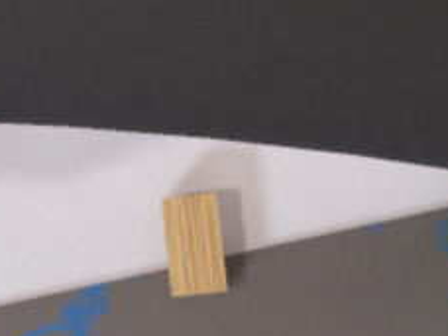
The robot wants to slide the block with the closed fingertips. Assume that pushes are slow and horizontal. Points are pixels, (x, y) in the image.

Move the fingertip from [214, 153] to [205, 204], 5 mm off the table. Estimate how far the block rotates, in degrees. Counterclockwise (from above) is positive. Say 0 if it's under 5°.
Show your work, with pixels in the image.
In the image, it goes mostly down.
The center of mass is at [193, 245].
The push's line passes through the center of mass.
Pushing down, through the center of mass, slides it with almost no turn.
Answer: 0
